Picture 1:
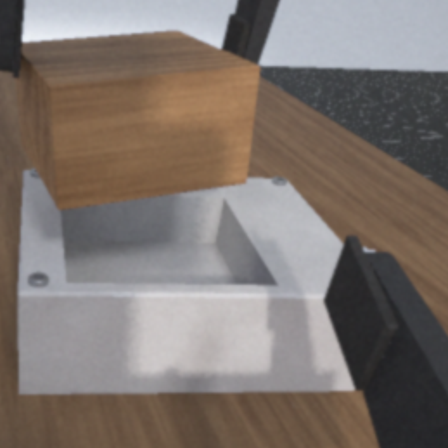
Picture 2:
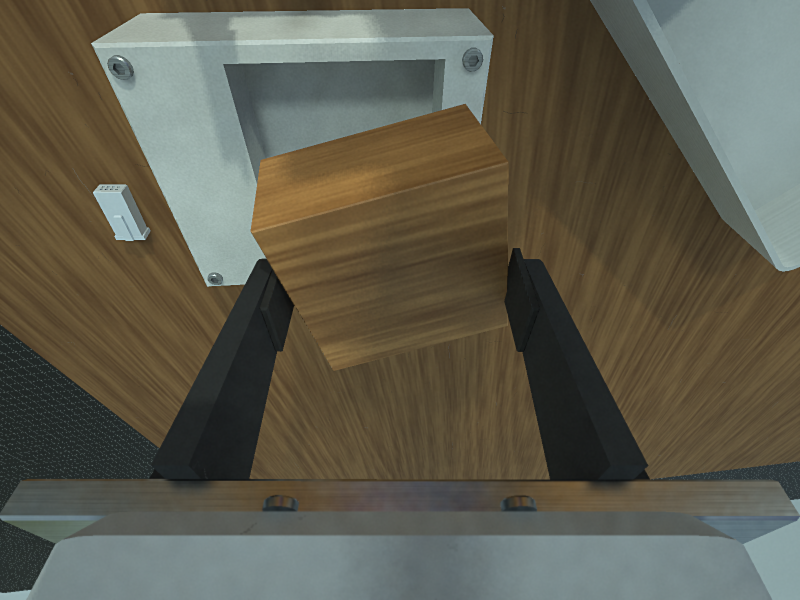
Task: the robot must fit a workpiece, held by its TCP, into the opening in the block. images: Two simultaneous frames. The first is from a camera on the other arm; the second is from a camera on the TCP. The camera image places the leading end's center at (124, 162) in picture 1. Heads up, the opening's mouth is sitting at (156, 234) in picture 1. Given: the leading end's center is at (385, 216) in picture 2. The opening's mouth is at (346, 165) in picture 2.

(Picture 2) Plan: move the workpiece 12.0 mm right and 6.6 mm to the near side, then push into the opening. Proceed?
Not yet. That move goes the wrong way. Swing the workpiece's back end 5° left, pivoting on its leading end. Turn it 11° clockwise, as seen from its back end. Shift the workpiece 12.0 mm left and 6.6 mm to the near side. Then push it straight in.

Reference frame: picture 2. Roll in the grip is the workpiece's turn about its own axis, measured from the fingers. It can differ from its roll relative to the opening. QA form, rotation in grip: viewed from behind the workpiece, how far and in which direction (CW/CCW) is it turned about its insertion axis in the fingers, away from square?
11° CCW

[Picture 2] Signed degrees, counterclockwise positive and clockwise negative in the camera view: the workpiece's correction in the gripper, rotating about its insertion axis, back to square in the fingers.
-11°
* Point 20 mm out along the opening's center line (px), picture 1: (164, 175)
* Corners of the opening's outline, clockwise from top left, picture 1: (59, 192), (224, 197), (278, 285), (66, 282)
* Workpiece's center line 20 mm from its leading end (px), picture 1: (124, 97)
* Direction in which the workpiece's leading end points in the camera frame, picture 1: [0.02, 0.82, 0.57]
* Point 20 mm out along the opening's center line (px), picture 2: (345, 197)
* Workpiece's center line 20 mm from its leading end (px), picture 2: (395, 257)
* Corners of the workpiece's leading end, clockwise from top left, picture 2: (260, 159), (465, 103), (476, 258), (328, 298)
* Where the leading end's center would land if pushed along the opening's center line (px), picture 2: (382, 182)
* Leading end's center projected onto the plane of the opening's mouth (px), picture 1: (118, 223)
